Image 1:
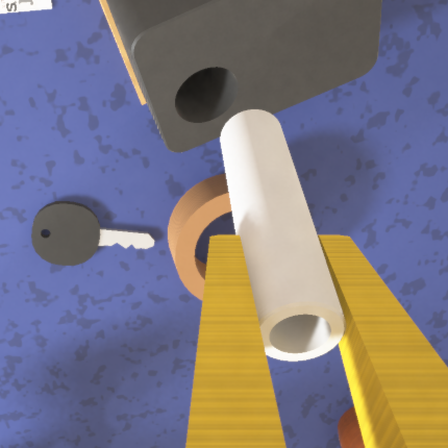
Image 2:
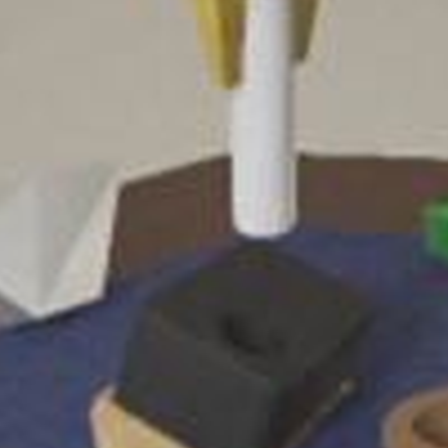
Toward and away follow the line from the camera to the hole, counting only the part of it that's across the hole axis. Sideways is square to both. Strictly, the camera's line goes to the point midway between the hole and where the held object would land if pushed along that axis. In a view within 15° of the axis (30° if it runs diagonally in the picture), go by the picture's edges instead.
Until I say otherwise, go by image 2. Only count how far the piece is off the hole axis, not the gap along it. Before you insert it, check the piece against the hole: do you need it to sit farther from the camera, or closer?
Closer

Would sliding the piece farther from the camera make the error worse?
Yes

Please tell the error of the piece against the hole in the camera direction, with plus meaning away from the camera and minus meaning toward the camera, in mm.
+6.1 mm

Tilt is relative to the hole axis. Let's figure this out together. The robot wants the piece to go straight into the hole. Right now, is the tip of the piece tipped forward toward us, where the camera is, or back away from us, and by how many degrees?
Back away from us, 7 degrees.

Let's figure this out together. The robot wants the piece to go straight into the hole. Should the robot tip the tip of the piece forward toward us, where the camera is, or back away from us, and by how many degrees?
Forward toward us, 7 degrees.

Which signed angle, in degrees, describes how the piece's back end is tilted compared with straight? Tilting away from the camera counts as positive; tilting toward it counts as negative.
-7°

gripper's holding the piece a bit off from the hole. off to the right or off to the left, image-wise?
to the left

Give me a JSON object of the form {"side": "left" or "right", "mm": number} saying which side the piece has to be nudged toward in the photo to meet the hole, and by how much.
{"side": "right", "mm": 7.6}

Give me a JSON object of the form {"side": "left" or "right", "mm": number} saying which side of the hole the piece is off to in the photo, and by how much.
{"side": "left", "mm": 7.6}

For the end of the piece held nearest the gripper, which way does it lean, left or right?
left

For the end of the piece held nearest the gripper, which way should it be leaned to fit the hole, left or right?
right
